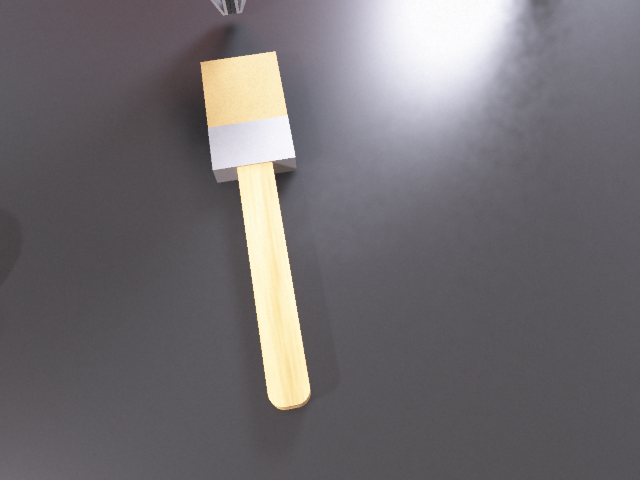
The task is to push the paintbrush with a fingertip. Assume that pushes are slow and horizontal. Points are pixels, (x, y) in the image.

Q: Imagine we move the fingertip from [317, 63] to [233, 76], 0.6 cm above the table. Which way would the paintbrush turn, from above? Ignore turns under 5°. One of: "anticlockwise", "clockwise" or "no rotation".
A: anticlockwise
